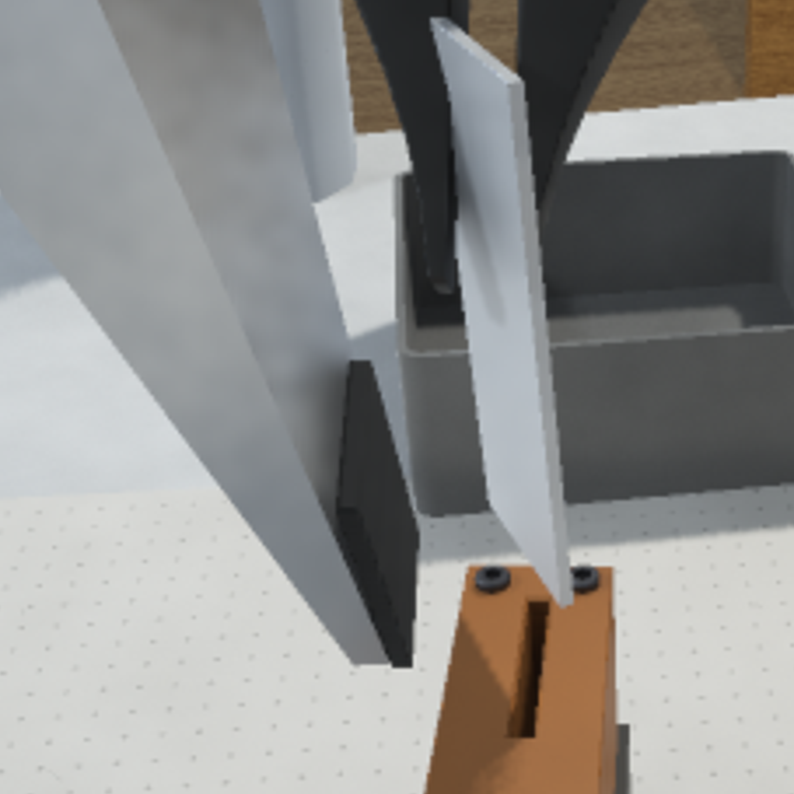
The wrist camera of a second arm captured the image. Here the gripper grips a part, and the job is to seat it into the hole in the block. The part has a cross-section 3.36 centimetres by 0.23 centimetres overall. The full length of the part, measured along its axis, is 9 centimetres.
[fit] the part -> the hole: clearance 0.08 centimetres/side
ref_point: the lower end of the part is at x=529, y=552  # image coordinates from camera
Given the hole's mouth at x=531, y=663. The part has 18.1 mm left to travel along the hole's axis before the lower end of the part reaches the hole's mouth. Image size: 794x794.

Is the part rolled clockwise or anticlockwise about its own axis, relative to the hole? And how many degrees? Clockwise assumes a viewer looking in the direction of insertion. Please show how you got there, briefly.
Across its leading end, its midline runs from x=523, y=554 to x=535, y=550
Matched to the hole, that would run from x=523, y=552 to x=536, y=552
So it's rolled about 27° anticlockwise
Final answer: anticlockwise, 27 degrees

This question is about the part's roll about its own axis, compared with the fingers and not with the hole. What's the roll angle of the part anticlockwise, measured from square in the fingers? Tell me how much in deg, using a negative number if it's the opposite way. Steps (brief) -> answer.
Across its leading end, its midline runs from x=523, y=554 to x=535, y=550
Square in the fingers, that would run from x=523, y=552 to x=536, y=552
So it's rolled about 27° anticlockwise
Final answer: 27

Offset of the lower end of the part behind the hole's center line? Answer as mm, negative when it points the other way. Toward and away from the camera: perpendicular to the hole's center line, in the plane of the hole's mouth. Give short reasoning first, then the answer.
Leading end at x=529, y=552, hole at x=531, y=663
Gap along the axis ≈ 18.1 mm
Pushed straight in, it lands at x=534, y=632
Its miss has a component of 30.5 px away from the viewer
Scale that way ≈ 3.73 px/mm
Offset = 30.5 / 3.73 = 8.2 mm
Final answer: 8.2

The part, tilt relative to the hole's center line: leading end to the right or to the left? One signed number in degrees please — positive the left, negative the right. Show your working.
Leading end at x=529, y=552
50 mm back along its center line: x=500, y=297
If it were straight, that would be at x=513, y=296
The difference has a component of 13.3 px to the left
At about 6.5 px/mm, that's 13.3 / 6.5 = 2.0 mm
Its back end leans asin(2.0 / 50) = 2° that way, so its leading end points to the right
Final answer: -2

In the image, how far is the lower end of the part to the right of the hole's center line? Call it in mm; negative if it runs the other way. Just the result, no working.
1.0

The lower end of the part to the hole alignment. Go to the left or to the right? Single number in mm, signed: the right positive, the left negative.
-1.0

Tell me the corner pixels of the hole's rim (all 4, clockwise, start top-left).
x=528, y=598, x=549, y=598, x=533, y=734, x=510, y=734

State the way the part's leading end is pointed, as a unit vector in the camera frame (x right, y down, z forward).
[0.02, 0.84, 0.55]

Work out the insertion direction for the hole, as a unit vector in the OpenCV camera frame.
[-0.02, 0.84, 0.54]

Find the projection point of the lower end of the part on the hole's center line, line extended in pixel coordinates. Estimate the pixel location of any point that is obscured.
x=525, y=582
